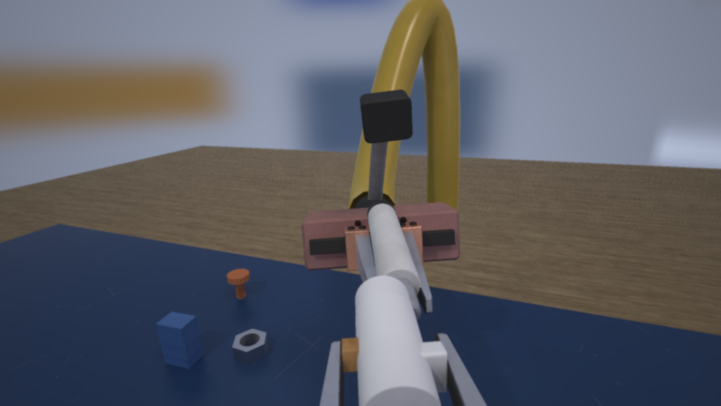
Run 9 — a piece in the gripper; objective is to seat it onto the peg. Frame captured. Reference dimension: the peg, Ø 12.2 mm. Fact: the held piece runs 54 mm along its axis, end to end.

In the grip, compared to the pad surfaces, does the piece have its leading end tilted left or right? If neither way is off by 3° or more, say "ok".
ok
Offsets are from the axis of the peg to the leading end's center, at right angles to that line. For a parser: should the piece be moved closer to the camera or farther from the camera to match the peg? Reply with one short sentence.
It should be moved farther from the camera.
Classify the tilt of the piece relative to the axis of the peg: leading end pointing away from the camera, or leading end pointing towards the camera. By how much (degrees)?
0°
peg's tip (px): (407, 315)
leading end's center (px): (381, 298)
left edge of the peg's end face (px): (396, 317)
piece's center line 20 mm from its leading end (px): (387, 331)
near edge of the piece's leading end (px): (376, 275)
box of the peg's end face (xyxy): [396, 306, 417, 324]
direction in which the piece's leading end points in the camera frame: [-0.03, -0.33, 0.94]
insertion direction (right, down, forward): [-0.03, -0.33, 0.94]
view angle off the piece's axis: 34°
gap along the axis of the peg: 2 mm
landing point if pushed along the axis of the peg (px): (381, 295)
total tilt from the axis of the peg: 0°
